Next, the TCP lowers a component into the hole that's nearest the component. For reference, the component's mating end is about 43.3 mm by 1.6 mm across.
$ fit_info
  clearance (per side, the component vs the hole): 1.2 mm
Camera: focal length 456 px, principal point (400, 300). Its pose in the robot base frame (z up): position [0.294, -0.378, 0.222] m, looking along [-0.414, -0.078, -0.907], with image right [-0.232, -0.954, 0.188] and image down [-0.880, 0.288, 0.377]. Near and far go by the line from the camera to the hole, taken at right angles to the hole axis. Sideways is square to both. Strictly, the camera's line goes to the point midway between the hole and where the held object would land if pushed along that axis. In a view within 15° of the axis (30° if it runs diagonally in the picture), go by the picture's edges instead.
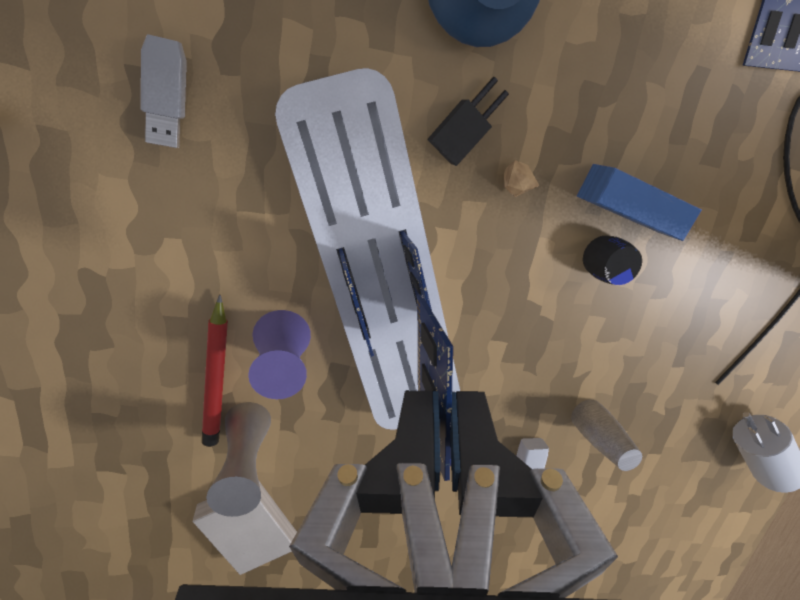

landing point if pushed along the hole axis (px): (383, 276)

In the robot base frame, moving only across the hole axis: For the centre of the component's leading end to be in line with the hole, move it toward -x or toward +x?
-x
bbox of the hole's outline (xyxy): [367, 237, 397, 323]
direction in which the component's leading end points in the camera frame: [-0.19, -0.39, 0.90]
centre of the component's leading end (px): (419, 354)
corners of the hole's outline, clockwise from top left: (367, 240), (375, 237), (397, 321), (390, 323)

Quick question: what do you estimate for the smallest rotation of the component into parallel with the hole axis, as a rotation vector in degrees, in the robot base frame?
[0, 1, 0]
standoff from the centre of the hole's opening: 78.4 mm

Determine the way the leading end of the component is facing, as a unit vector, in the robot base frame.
[0.01, -0.01, -1.00]

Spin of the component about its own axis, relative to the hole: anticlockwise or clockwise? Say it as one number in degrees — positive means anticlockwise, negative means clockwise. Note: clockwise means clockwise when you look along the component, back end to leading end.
-12

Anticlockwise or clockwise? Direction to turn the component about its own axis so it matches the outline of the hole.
anticlockwise

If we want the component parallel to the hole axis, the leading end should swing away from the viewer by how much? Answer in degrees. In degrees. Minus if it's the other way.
0

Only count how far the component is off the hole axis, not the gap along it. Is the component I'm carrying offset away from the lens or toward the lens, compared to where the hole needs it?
It's offset toward the lens.

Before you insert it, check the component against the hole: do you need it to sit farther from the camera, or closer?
Farther
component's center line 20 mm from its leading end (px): (435, 388)
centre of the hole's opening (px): (383, 282)
